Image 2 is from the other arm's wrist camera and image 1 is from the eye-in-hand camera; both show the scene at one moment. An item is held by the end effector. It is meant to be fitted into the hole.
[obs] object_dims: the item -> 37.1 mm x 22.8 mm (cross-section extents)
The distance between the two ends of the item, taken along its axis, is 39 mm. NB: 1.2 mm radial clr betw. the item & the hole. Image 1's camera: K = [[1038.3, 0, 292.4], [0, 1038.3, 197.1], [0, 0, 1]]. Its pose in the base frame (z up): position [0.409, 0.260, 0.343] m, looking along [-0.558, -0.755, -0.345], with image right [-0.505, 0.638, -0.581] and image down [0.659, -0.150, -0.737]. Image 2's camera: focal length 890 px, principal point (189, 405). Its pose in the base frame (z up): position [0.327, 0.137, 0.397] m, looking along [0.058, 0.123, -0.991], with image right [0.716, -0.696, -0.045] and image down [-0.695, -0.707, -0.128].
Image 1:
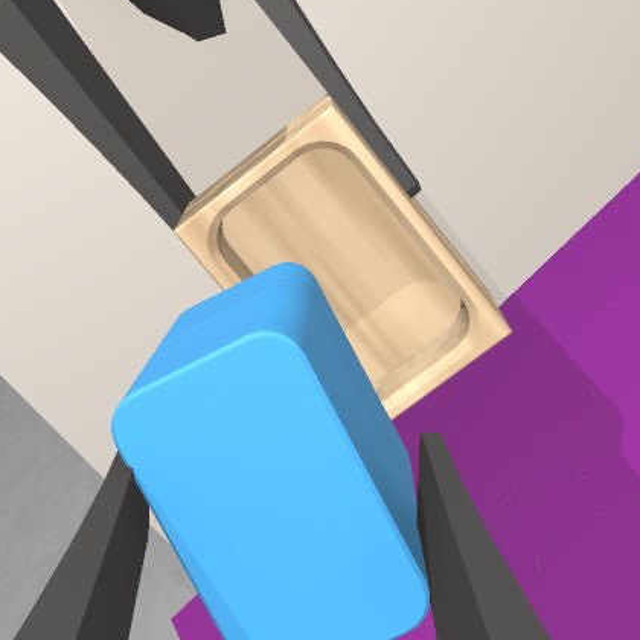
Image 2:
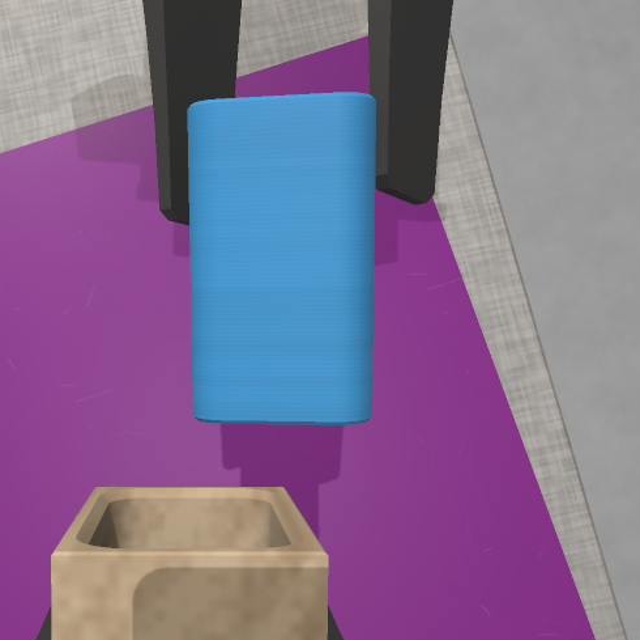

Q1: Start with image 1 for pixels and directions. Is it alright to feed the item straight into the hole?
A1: Not yet. Swing the item's tail end 4° further from the camera, pivoting on its leading end. Roll it 11° anticlockwise, as seen from its tail end. Move the item 8.2 mm to the right and 12.8 mm nearer to the camera. Then slide it straight in.
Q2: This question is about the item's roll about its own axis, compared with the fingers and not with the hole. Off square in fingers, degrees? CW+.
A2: -28°
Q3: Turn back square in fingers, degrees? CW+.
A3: +28°
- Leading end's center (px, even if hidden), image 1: (291, 399)
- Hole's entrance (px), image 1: (344, 283)
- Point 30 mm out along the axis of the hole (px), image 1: (351, 349)
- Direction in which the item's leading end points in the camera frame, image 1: [0.06, -0.13, 0.99]
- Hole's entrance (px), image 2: (189, 513)
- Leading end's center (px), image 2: (289, 402)
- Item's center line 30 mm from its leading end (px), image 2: (289, 186)
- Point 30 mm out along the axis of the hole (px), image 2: (189, 294)
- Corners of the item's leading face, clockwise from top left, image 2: (191, 423), (231, 385), (366, 386), (368, 425)
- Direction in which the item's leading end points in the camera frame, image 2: [0.02, 0.99, 0.15]
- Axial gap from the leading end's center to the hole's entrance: 15.0 mm
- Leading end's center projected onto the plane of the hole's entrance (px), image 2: (288, 506)
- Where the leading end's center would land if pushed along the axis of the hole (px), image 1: (293, 361)
